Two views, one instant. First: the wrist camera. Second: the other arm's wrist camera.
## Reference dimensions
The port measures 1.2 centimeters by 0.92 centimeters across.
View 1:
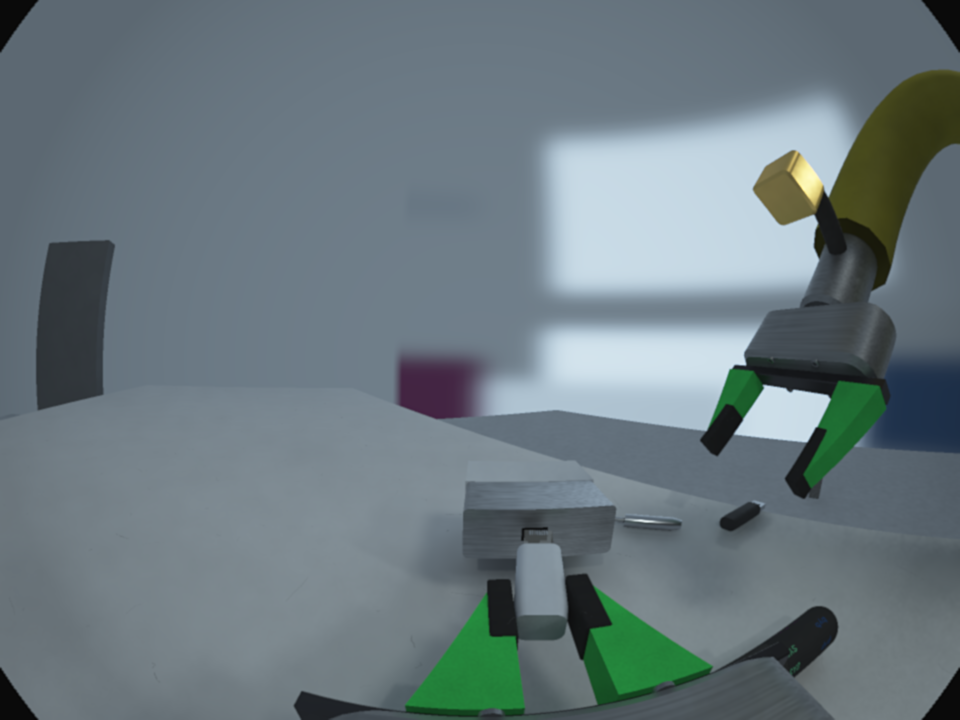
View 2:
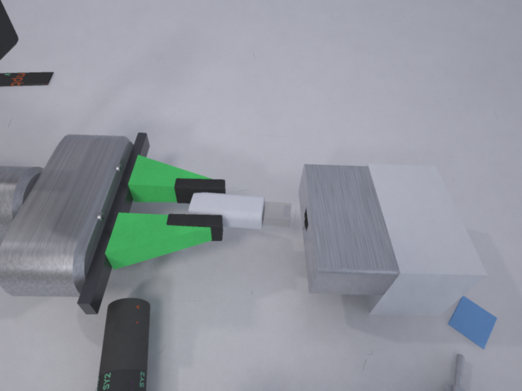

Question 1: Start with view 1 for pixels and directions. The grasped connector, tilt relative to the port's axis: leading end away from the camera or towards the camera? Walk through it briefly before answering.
Leading end at (537, 536)
50 mm back along its center line: (540, 617)
If it were straight, that would be at (561, 607)
The difference has a component of 4.5 px away from the camera
At about 2.24 px/mm, that's 4.5 / 2.24 = 2.0 mm
Its rear end leans asin(2.0 / 50) = 2° that way, so its leading end points towards the camera
Answer: towards

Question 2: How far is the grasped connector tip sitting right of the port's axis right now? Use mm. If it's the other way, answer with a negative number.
1.1

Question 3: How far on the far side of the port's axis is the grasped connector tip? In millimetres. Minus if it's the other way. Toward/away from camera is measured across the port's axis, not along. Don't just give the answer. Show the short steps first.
View 1: leading end at (537, 536), port at (534, 534)
View 2: leading end at (290, 215), port at (306, 219)
Let g be the gap along the axis, d the offset away from view 1's camera, and s the offset to the right in view 1
s ≈ 1.1 mm
In view 1 it looks 1.4 mm out along the axis: 0.48 g + 0.87 d - 0.01 s = 1.4
In view 2 it looks 8.4 mm out along the axis: 0.98 g + 0.1 d - 0.15 s = 8.4
Solving: g = 9.1 mm, d = -3.4 mm
Answer: -3.4

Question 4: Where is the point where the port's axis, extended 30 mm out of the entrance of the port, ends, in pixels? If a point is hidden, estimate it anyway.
(545, 568)

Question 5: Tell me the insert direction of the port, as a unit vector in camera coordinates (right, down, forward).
[0.00, 0.01, 1.00]

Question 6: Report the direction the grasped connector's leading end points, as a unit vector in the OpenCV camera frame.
[0.13, -0.07, 0.99]

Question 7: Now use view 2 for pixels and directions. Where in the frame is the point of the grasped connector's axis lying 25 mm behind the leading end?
(245, 211)

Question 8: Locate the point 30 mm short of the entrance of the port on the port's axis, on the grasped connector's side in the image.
(252, 218)

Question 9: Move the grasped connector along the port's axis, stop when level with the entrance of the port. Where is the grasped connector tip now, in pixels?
(307, 215)

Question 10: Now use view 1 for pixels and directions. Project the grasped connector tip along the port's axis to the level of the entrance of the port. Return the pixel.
(534, 527)
